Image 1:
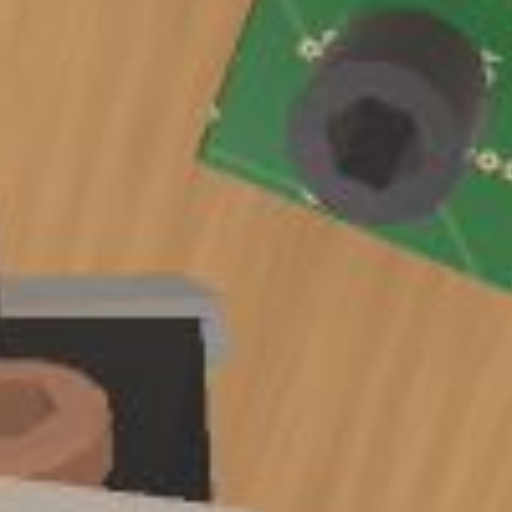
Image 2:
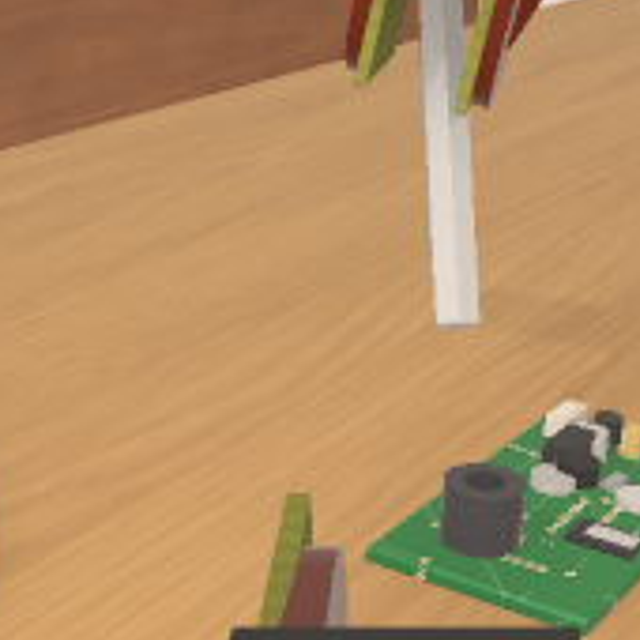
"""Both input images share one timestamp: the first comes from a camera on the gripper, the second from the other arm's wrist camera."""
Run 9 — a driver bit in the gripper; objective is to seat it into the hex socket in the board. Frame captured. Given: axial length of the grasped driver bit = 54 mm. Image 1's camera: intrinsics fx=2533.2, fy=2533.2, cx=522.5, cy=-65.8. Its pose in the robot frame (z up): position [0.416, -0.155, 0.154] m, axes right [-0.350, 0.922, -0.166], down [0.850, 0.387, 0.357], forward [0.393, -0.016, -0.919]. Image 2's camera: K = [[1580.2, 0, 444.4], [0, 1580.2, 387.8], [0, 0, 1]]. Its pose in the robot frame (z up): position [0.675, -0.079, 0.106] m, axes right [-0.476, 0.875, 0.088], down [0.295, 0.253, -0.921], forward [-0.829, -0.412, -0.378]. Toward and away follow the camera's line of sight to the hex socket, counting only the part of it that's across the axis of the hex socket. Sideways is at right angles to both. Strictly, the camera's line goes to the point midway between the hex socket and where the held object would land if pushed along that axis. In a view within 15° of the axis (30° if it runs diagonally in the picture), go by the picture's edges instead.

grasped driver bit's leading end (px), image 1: (184, 330)
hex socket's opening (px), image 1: (374, 144)
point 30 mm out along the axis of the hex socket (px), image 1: (250, 388)
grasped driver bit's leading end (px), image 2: (456, 326)
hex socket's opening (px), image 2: (485, 481)
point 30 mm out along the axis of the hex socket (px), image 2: (507, 275)
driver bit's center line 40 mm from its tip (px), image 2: (441, 32)
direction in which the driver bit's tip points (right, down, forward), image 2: [0.05, 0.99, -0.09]
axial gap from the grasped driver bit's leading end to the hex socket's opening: 23 mm
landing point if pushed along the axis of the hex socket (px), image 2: (442, 479)
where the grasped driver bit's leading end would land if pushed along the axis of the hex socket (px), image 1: (285, 155)
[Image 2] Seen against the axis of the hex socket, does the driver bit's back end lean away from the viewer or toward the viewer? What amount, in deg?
away, 27 deg
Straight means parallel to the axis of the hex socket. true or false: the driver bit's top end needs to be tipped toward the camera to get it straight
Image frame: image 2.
true
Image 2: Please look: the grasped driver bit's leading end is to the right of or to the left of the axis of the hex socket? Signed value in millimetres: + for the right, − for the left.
-6
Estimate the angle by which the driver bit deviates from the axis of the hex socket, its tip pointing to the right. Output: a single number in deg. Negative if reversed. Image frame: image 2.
9
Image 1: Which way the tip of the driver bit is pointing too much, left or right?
It points too much to the right.
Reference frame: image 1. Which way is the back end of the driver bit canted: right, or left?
It's canted left.
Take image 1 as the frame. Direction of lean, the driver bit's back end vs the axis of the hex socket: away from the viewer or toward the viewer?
toward
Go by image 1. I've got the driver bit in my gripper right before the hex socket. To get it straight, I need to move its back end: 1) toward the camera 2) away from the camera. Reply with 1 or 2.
2
